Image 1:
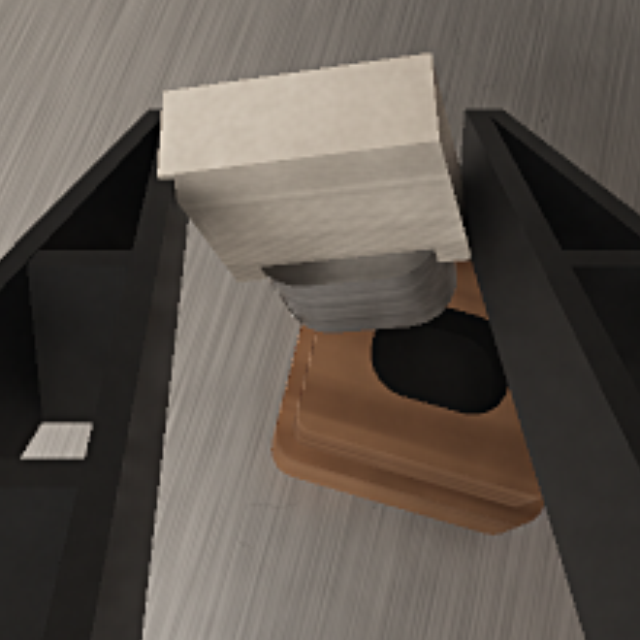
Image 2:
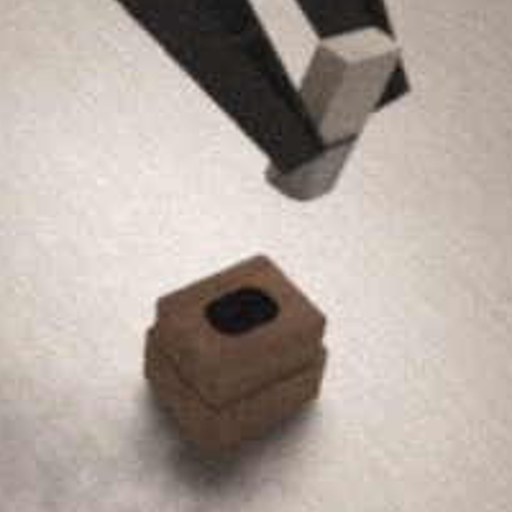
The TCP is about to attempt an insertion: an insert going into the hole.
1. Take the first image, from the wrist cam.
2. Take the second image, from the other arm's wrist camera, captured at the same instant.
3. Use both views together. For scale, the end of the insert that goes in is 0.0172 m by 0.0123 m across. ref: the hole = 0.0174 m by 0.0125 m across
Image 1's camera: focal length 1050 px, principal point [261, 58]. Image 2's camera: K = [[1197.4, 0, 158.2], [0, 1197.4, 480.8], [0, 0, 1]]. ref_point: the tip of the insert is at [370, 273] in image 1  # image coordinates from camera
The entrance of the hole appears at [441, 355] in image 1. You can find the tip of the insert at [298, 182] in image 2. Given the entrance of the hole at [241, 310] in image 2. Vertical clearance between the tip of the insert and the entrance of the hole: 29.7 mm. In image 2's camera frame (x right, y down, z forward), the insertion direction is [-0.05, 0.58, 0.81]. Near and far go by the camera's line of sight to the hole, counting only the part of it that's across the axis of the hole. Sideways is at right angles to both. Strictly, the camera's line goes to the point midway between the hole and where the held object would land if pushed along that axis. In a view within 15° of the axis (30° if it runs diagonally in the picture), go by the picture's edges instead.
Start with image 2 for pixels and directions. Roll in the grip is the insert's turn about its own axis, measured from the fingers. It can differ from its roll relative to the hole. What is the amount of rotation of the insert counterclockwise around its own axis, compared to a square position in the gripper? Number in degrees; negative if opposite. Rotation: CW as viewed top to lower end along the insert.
-1
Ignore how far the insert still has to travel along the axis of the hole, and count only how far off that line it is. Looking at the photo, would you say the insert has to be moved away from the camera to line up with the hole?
No
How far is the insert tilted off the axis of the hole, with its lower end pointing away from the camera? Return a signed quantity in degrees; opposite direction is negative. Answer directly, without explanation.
-13
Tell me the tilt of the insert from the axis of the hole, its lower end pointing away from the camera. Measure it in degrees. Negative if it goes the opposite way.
-13
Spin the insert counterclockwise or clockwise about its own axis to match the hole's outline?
clockwise
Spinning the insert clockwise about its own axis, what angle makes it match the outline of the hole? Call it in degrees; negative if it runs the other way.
15
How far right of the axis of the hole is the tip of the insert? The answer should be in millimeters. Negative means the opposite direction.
7.6
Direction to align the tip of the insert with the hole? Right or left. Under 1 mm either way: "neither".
left
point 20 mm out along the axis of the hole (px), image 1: [476, 310]
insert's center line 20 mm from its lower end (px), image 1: [326, 182]
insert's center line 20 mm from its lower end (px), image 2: [337, 97]
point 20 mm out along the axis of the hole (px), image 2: [251, 245]
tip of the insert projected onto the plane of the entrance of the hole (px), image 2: [279, 283]
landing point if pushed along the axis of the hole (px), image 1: [338, 347]
